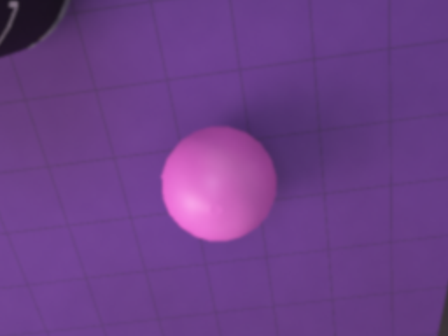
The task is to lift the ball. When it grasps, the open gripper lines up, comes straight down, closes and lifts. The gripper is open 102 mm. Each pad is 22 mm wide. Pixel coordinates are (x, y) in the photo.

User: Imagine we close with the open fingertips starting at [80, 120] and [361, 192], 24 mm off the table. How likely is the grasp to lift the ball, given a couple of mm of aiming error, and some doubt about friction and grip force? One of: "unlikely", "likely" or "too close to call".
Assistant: likely
